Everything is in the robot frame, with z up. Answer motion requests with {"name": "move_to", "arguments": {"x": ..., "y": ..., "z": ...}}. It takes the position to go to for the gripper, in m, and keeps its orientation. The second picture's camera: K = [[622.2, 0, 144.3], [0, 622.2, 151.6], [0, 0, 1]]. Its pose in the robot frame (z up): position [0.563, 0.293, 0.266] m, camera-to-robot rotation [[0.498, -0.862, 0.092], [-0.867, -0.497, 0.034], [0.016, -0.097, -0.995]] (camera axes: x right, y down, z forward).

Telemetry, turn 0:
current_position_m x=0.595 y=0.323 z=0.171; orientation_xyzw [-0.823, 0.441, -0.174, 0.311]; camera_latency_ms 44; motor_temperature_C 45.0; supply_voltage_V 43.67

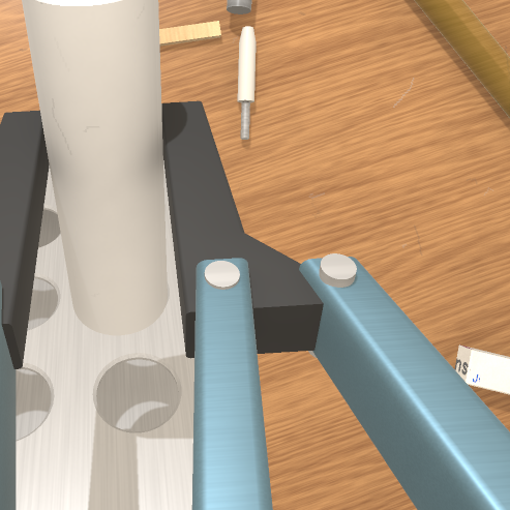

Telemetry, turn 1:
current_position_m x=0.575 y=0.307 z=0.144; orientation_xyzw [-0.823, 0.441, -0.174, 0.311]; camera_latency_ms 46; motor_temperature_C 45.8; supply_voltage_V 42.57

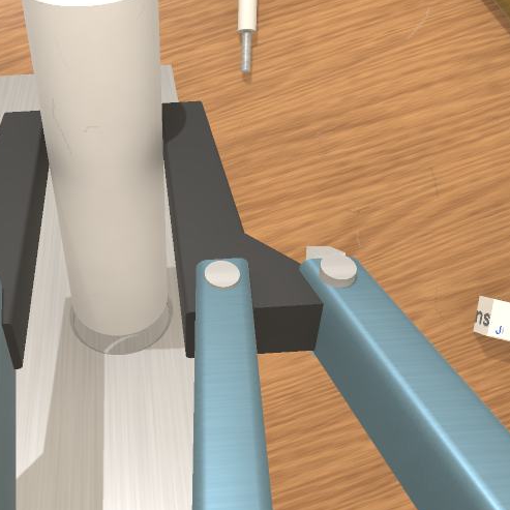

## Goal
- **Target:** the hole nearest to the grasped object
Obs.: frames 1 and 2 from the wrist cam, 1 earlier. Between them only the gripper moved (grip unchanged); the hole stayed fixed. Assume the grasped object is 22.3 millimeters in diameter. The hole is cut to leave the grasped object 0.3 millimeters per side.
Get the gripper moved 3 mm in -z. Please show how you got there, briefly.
Now at x=0.575 y=0.307 z=0.144
Move by x=0.000 y=0.000 z=-0.003
x: 0.575 + 0.000 = 0.575
y: 0.307 + 0.000 = 0.307
z: 0.144 - 0.003 = 0.141
=> {"name": "move_to", "arguments": {"x": 0.575, "y": 0.307, "z": 0.141}}
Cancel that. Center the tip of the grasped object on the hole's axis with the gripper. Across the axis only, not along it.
{"name": "move_to", "arguments": {"x": 0.575, "y": 0.307, "z": 0.144}}
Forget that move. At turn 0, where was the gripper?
x=0.595 y=0.323 z=0.171
